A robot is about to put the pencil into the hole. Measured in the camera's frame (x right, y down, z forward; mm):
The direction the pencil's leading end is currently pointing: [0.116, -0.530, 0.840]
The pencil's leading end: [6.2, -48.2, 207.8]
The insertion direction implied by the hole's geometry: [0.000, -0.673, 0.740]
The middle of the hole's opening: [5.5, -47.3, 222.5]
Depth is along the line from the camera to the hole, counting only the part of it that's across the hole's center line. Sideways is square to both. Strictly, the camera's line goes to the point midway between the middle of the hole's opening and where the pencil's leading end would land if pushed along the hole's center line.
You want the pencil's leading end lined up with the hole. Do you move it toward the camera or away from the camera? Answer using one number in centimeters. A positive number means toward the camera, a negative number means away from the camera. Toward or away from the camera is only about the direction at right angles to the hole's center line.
-1.05

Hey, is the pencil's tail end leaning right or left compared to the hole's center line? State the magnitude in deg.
left, 6°

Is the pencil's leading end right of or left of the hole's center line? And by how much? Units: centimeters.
right, 0.13 cm

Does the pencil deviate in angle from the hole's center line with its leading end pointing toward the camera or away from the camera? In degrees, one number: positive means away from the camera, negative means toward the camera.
10
